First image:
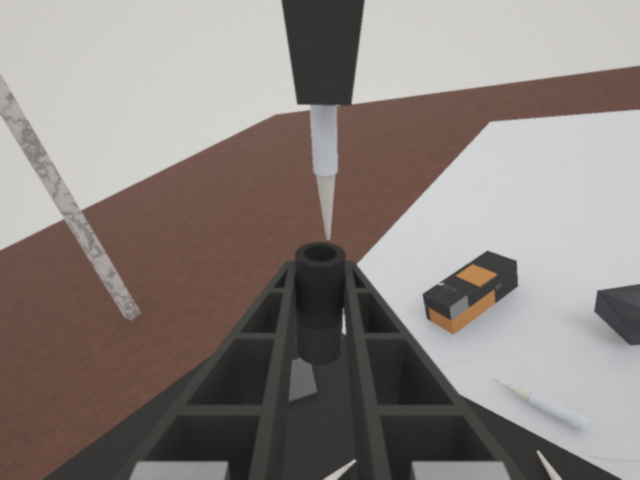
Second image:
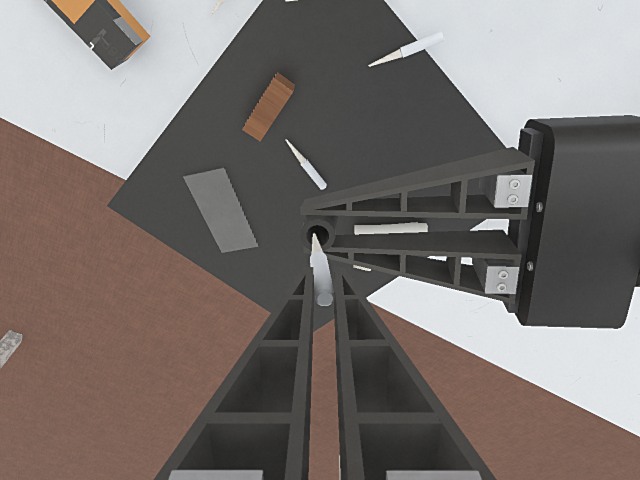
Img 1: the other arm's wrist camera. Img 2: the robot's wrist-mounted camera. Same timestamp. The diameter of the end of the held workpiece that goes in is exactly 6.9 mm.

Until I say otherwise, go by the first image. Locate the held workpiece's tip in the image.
(328, 239)
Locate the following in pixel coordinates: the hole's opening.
(320, 253)
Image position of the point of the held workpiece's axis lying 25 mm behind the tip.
(326, 183)
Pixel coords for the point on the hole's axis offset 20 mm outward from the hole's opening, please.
(320, 207)
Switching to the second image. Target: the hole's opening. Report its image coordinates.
(317, 235)
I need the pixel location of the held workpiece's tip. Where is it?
(314, 234)
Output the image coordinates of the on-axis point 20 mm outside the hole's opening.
(314, 249)
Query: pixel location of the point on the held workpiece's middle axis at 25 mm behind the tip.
(317, 254)
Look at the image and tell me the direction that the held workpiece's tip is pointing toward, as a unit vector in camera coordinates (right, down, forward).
[-0.08, -0.41, 0.91]
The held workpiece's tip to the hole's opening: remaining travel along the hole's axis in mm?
6 mm
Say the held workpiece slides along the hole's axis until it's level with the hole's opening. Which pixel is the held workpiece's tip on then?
(315, 231)
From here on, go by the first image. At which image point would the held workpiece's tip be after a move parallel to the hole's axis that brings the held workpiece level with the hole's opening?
(327, 251)
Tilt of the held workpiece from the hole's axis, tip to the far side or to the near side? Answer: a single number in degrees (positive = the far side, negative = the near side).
9.3
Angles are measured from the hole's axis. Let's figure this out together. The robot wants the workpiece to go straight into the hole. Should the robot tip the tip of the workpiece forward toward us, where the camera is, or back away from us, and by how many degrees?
Forward toward us, 9.3 degrees.
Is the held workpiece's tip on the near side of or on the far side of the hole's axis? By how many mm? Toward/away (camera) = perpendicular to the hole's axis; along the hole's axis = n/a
1 mm to the far side
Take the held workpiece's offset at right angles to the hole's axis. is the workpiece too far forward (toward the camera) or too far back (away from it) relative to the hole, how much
too far back, 1 mm
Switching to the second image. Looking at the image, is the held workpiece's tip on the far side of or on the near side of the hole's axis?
Near side
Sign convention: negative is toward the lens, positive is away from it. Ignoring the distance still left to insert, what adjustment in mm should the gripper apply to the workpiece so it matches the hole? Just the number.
3
